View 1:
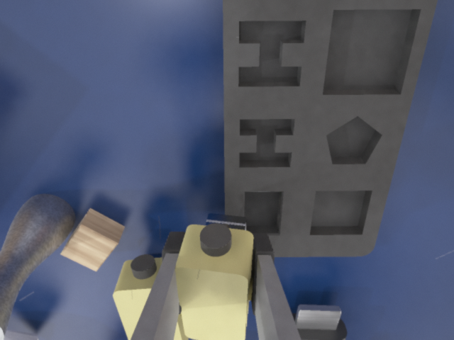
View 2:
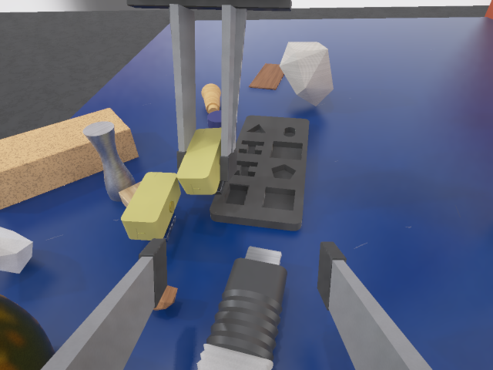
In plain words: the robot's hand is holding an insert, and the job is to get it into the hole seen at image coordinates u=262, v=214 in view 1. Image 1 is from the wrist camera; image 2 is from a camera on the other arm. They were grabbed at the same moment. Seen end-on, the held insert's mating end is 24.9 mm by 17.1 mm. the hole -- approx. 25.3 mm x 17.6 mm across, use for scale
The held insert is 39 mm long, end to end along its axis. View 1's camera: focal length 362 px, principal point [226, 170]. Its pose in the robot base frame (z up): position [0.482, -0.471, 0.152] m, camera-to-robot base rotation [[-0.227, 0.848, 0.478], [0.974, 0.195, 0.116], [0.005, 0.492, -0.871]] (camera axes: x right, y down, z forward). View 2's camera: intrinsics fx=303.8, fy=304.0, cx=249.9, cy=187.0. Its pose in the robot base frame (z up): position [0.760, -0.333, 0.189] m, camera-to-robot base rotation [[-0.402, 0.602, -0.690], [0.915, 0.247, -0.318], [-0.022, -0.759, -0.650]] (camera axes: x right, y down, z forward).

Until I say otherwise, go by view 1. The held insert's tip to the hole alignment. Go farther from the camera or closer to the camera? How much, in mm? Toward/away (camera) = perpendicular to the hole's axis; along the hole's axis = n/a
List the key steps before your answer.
View 1: tip at [227, 232], hole at [262, 214]
View 2: tip at [216, 183], hole at [236, 193]
Let g be the gap along the axis, d the offset away from view 1's camera, and s the offset to the right in view 1
s ≈ -17.2 mm
In view 1 it looks 6.0 mm out along the axis: 0.6 g + 0.8 d + 0.06 s = 6.0
In view 2 it looks 9.9 mm out along the axis: 0.75 g - 0.65 d - 0.12 s = 9.9
Solving: g = 10.9 mm, d = 0.6 mm
=> 0.6 mm closer
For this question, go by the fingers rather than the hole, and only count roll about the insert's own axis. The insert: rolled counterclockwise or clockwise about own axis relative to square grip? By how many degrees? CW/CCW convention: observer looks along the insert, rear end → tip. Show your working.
Across its tip, its midline runs from [210, 230] to [245, 234]
Square in the fingers, that would run from [210, 229] to [245, 234]
So it's rolled about 2° counterclockwise
=> 2° counterclockwise
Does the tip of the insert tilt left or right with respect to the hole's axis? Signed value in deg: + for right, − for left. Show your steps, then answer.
Tip at [227, 232]
30 mm back along its center line: [216, 289]
If it were straight, that would be at [228, 280]
The difference has a component of 12.9 px left
At about 2.49 px/mm, that's 12.9 / 2.49 = 5.2 mm
Its rear end leans asin(5.2 / 30) = 10° that way, so its tip points right
=> 10
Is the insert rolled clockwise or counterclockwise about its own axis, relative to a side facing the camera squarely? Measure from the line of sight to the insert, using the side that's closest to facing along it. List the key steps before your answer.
Across its tip, its midline runs from [210, 230] to [245, 234]
Square to the camera, that would run from [210, 228] to [244, 235]
So it's rolled about 7° counterclockwise
=> Counterclockwise
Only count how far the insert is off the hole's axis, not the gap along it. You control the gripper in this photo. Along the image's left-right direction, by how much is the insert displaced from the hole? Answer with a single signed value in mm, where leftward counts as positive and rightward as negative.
+17.2 mm
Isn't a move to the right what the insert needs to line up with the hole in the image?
Yes
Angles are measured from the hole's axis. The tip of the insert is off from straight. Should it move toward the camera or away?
away
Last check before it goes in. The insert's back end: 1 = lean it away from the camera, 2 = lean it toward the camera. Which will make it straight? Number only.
2
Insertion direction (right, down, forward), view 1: [0.00, -0.49, 0.87]
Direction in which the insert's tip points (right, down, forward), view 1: [0.15, -0.65, 0.75]
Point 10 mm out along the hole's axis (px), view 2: [235, 185]
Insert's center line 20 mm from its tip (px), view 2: [208, 168]
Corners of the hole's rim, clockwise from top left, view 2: [230, 183], [248, 185], [243, 204], [223, 202]
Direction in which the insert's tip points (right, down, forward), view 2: [0.21, 0.62, 0.75]
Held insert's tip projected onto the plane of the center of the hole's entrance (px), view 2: [217, 193]
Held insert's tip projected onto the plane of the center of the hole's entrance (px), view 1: [227, 217]
